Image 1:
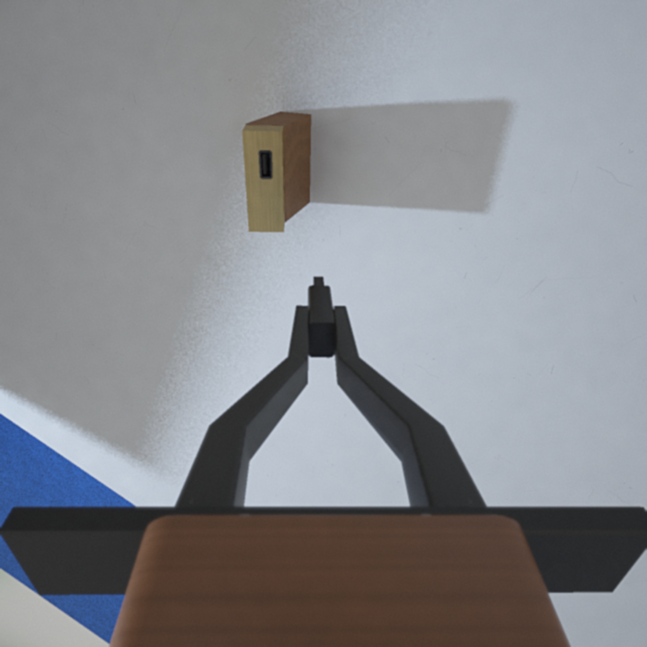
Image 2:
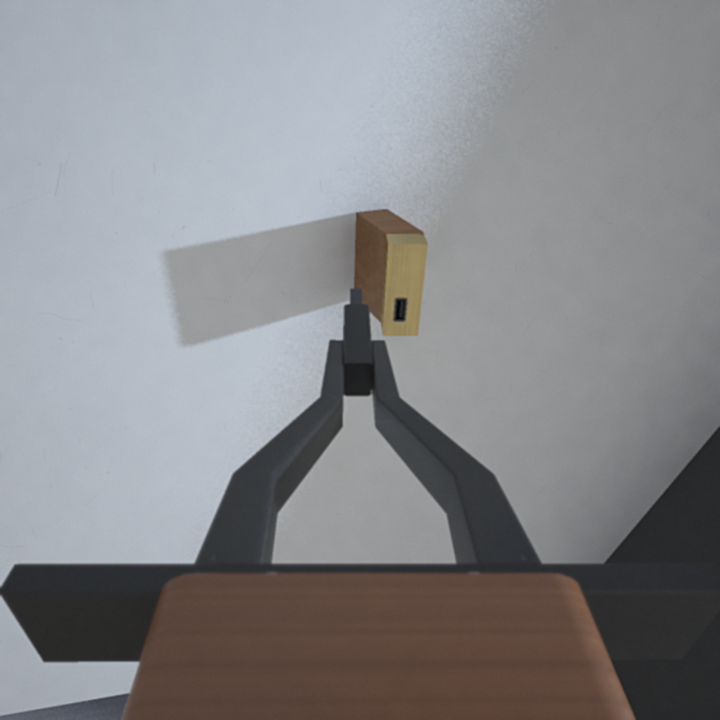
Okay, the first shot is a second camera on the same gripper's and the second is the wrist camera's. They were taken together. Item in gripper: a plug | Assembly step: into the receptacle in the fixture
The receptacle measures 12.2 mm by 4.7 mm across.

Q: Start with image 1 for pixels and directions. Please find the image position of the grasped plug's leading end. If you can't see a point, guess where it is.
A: x=318, y=289

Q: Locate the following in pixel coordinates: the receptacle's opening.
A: x=265, y=164

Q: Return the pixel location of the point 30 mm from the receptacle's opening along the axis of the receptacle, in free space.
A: x=260, y=182

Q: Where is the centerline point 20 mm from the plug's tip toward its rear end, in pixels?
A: x=319, y=309

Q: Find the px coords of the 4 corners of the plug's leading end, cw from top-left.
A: x=313, y=276, x=323, y=276, x=322, y=301, x=312, y=301

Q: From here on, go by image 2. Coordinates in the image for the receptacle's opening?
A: x=400, y=309

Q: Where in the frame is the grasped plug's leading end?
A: x=355, y=301

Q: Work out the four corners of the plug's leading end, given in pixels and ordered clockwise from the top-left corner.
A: x=350, y=288, x=362, y=288, x=360, y=314, x=349, y=314

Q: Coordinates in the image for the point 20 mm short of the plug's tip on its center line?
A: x=356, y=332

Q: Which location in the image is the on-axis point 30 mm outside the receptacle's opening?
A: x=406, y=339

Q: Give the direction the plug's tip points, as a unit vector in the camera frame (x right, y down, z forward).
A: [-0.01, -0.64, 0.77]

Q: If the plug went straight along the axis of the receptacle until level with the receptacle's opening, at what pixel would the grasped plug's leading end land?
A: x=352, y=243

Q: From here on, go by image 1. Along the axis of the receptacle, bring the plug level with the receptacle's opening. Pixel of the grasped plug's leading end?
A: x=315, y=232

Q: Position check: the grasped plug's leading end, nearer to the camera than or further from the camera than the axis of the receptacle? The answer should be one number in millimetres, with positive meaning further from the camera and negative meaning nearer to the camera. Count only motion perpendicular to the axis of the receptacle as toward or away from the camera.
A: +34

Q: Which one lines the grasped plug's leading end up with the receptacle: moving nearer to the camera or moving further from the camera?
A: Nearer

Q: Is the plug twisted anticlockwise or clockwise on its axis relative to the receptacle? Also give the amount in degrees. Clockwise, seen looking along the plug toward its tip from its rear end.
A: 0.0°

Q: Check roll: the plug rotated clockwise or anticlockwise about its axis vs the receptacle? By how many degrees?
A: 0.0°

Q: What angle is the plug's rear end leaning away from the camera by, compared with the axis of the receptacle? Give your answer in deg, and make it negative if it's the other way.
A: -6.2

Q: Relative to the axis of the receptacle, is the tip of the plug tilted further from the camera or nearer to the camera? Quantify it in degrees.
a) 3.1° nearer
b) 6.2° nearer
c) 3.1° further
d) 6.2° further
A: d

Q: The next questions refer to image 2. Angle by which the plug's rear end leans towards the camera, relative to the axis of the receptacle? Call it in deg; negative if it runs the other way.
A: -6.0

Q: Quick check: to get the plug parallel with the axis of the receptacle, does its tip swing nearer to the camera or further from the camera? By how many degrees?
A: 6.0° further
